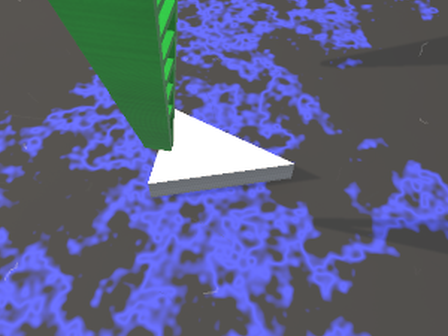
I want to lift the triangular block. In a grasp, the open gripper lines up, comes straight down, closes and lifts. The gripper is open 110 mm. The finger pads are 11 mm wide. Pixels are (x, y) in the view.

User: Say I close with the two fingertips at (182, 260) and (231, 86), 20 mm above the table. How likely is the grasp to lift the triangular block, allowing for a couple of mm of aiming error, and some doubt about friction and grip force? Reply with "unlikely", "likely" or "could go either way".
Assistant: unlikely
